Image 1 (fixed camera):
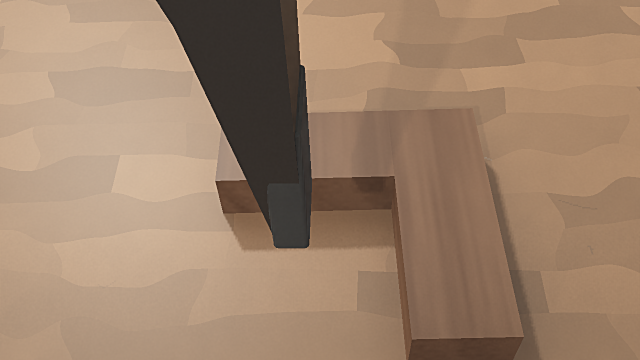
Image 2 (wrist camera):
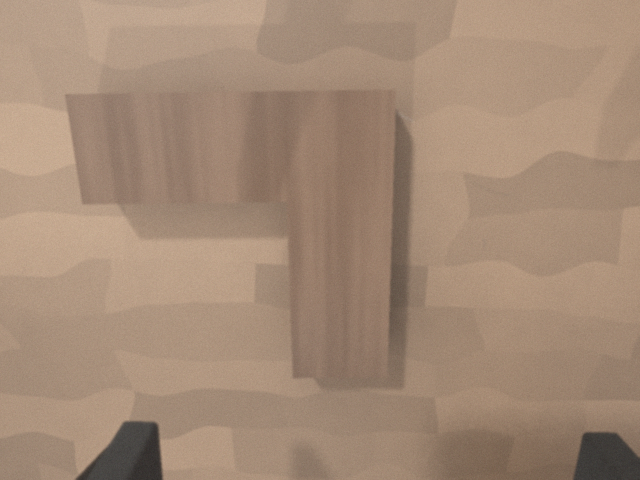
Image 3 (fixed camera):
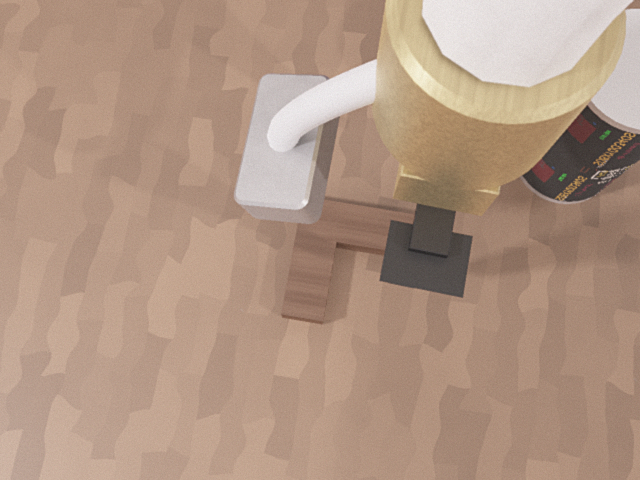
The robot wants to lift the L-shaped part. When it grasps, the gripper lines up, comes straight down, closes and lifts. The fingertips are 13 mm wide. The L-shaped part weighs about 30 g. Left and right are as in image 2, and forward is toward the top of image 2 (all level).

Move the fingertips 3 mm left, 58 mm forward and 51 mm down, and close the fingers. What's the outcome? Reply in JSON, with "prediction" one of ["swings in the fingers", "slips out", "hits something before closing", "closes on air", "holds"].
{"prediction": "hits something before closing"}
